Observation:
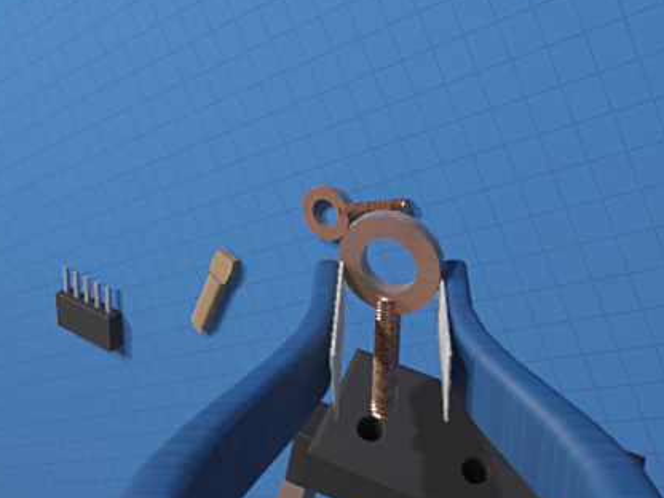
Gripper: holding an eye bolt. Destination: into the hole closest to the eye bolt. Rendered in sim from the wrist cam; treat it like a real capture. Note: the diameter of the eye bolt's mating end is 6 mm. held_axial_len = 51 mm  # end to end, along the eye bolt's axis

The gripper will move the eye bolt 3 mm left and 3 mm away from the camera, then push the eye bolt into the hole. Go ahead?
Not yet. Tilt the eye bolt's rear end 4° right and 24° toward the camera, pivoting on its tip. Then make that move, and guide it straight in.
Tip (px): (383, 411)
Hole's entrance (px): (370, 428)
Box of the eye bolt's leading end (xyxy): [371, 402, 396, 419]
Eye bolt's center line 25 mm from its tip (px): (388, 319)
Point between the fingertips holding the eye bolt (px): (391, 285)
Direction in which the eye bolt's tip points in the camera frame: [-0.04, 0.91, 0.40]
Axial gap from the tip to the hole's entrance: 16 mm
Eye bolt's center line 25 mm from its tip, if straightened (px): (391, 356)
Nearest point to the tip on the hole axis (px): (374, 397)
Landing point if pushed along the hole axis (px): (379, 441)
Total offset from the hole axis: 4 mm
